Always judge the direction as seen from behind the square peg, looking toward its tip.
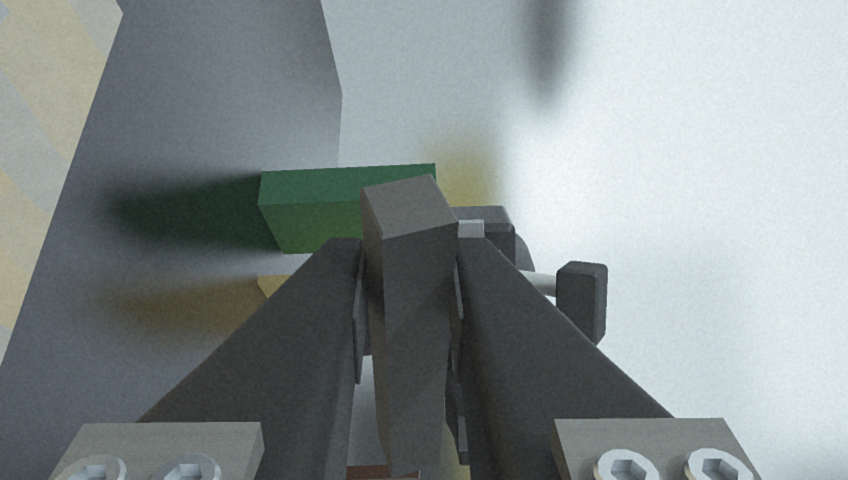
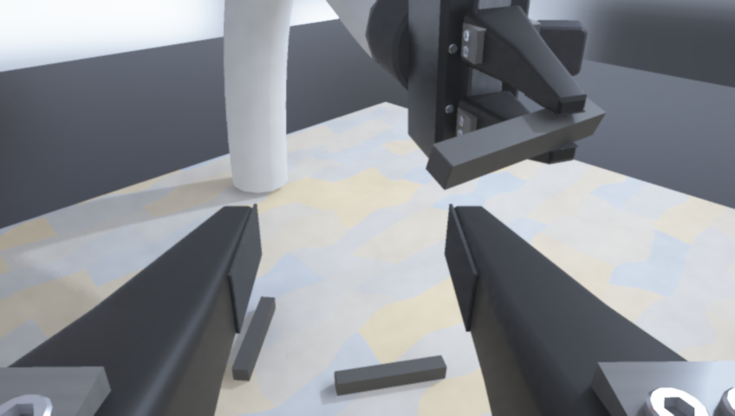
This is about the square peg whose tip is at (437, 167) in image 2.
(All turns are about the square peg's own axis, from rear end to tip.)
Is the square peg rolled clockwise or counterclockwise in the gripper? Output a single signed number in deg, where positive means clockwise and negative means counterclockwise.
-19
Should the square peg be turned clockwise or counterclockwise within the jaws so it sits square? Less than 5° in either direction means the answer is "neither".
clockwise
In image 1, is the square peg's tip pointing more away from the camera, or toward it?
away
